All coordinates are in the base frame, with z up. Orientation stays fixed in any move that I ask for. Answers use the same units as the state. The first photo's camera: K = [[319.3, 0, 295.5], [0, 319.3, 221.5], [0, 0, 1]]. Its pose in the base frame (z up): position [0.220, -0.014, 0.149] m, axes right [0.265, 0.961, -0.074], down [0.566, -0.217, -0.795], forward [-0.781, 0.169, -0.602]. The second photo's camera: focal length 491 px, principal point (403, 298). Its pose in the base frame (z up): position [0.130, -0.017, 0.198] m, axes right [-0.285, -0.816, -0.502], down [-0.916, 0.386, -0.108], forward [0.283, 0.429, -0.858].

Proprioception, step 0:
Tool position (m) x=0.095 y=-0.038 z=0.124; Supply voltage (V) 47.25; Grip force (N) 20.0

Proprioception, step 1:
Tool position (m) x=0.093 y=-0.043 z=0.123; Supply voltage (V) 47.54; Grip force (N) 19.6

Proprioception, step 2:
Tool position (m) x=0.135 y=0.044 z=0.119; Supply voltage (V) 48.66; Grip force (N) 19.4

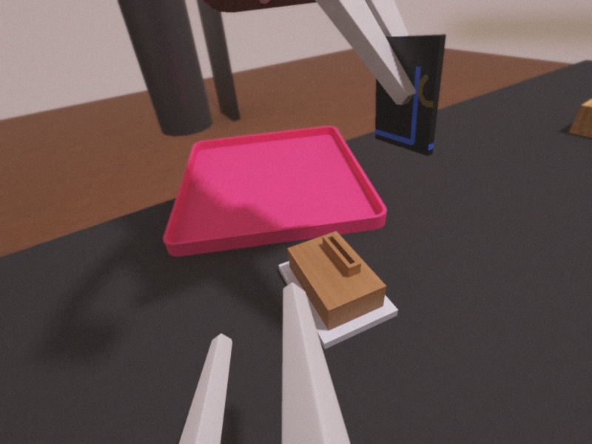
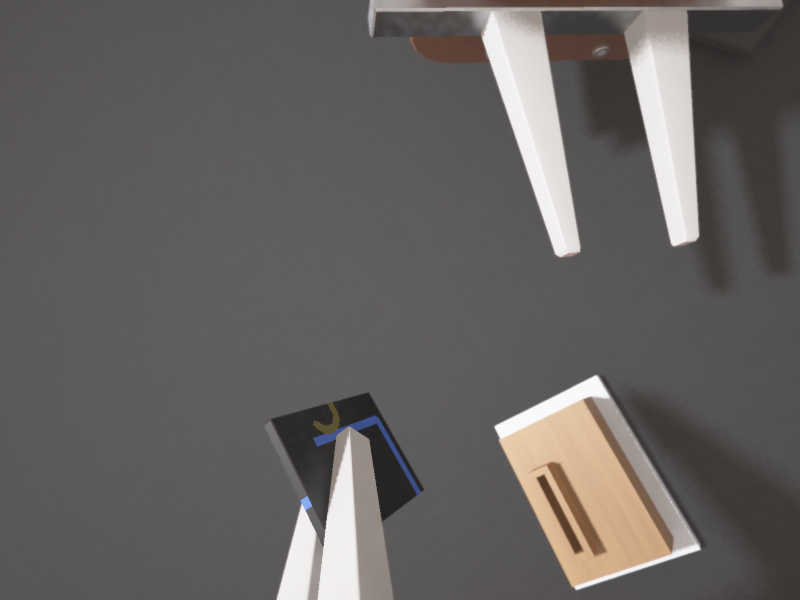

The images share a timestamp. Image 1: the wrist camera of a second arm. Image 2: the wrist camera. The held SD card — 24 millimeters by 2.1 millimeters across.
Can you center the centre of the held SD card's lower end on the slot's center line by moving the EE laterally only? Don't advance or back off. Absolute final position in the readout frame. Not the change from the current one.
x=0.099 y=0.037 z=0.119
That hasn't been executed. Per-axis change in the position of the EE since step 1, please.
x=0.042 y=0.087 z=-0.004
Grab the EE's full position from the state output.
x=0.135 y=0.044 z=0.119
